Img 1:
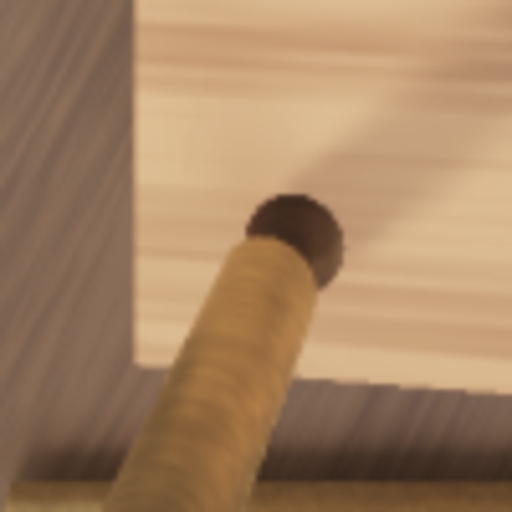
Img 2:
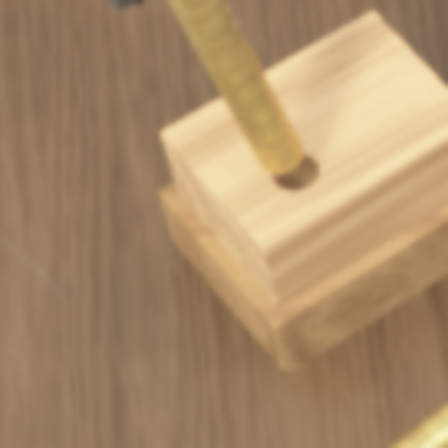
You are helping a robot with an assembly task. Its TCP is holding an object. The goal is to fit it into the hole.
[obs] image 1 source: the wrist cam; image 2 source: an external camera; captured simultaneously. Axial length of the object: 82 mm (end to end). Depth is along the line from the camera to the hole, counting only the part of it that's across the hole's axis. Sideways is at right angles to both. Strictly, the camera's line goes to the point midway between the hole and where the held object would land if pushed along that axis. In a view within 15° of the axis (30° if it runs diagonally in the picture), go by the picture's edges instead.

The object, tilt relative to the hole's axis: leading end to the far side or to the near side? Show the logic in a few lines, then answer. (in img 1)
Leading end at [267, 290]
20 mm back along its center line: [211, 421]
If it were straight, that would be at [248, 440]
The difference has a component of 9.6 px to the near side
At about 13.54 px/mm, that's 9.6 / 13.54 = 0.7 mm
Its tail end leans asin(0.7 / 20) = 2° that way, so its leading end points to the far side
=> Far side
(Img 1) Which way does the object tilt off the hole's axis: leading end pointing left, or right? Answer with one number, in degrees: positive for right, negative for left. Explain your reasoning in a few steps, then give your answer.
Leading end at [267, 290]
20 mm back along its center line: [211, 421]
If it were straight, that would be at [248, 440]
The difference has a component of 38.6 px left
At about 13.39 px/mm, that's 38.6 / 13.39 = 2.9 mm
Its tail end leans asin(2.9 / 20) = 8° that way, so its leading end points right
=> 8
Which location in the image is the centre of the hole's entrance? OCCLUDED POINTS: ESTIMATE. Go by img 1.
[294, 244]
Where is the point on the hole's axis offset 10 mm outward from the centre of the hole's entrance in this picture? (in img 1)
[287, 307]
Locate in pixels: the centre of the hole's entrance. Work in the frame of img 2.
[295, 172]
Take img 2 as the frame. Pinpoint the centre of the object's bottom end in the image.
[281, 155]
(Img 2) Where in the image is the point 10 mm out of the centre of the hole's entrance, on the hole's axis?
[288, 142]
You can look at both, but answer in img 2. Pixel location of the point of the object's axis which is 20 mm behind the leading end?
[250, 97]
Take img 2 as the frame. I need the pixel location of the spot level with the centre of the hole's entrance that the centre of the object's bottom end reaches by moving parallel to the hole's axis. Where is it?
[287, 177]
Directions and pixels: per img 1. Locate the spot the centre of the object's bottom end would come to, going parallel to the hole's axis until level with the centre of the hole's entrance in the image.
[273, 243]
